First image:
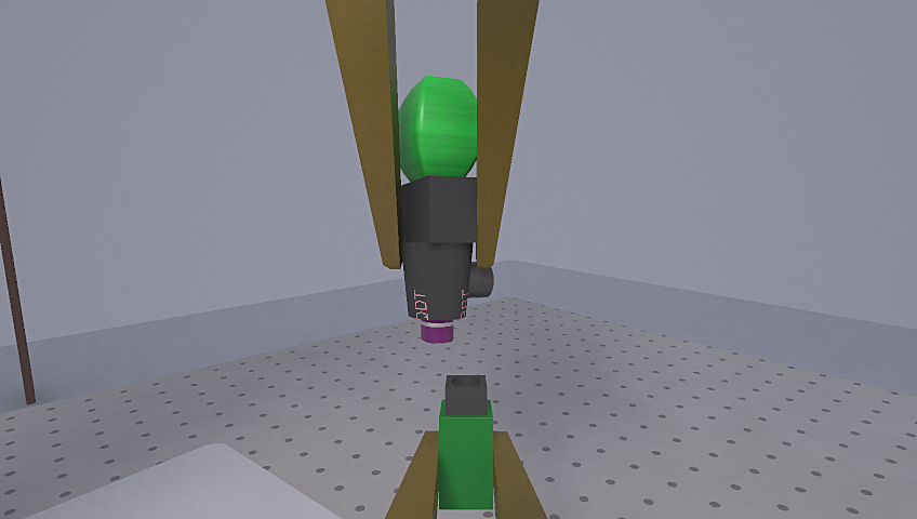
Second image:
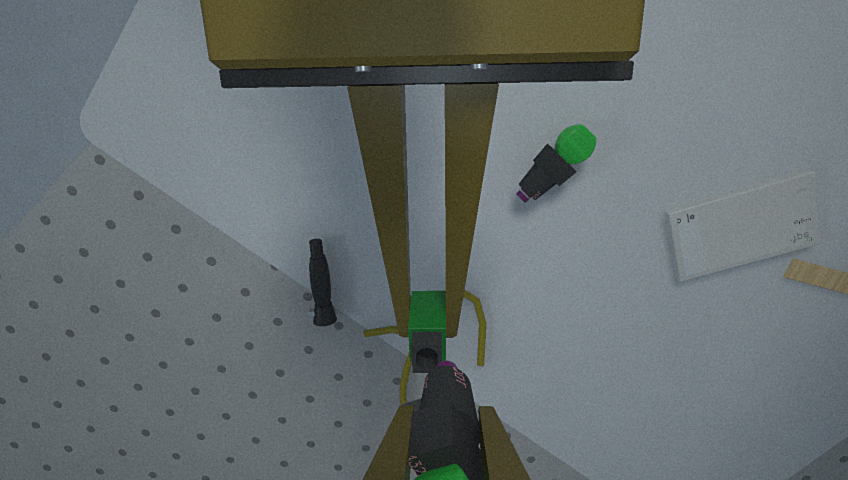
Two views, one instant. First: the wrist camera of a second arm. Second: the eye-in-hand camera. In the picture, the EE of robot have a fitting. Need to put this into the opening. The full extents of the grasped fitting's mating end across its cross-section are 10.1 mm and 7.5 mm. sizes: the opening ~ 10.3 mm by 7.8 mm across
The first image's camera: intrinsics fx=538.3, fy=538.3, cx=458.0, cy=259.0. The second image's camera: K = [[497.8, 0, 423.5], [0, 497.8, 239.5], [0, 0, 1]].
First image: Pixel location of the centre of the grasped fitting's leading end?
(437, 339)

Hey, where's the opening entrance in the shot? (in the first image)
(466, 380)

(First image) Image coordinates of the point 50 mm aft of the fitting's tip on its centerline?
(436, 144)

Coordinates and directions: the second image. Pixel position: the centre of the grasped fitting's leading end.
(447, 371)

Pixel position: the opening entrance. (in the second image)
(426, 359)

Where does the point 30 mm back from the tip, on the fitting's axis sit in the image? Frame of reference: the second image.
(448, 448)

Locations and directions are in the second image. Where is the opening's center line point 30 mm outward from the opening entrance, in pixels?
(424, 427)

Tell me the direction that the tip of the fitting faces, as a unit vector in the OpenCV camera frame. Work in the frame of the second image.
[0.03, -0.49, 0.87]

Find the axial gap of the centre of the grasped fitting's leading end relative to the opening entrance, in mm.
12.1 mm

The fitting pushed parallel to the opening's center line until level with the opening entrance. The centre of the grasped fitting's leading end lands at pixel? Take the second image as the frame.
(447, 346)

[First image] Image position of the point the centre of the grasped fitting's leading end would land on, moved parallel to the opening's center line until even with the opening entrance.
(437, 386)

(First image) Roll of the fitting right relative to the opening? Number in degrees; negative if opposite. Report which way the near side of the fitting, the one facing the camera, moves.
+23

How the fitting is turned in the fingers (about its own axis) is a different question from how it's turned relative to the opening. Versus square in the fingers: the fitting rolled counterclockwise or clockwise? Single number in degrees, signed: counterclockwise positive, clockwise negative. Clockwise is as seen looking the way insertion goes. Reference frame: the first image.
+23

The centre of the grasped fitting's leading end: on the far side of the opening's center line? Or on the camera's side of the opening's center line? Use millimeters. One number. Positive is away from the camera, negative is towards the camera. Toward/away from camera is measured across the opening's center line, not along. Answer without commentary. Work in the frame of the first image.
-5.6

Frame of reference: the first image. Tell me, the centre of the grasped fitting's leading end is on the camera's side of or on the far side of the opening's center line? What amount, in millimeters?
Camera's side, 5.6 mm

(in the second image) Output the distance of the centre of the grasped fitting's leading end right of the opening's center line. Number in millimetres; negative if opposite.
+7.3

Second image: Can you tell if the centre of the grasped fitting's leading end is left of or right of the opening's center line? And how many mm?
Right, 7.3 mm
